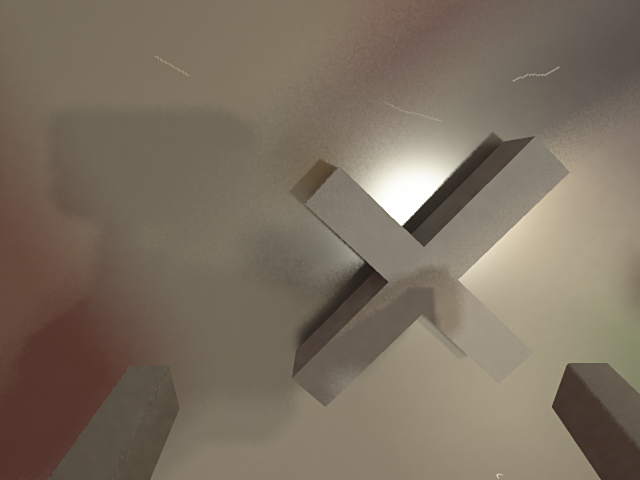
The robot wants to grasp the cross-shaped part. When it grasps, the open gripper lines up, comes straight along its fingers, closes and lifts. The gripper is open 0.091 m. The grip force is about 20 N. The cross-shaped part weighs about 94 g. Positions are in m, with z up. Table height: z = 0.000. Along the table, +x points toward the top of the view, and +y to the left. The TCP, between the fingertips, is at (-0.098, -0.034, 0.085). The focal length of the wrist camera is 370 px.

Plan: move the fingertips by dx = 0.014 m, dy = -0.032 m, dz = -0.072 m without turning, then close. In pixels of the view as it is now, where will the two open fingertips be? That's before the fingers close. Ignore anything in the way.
(314, 260) and (531, 259)

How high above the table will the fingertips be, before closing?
0.014 m

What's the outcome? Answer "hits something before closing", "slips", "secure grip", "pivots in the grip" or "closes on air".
secure grip
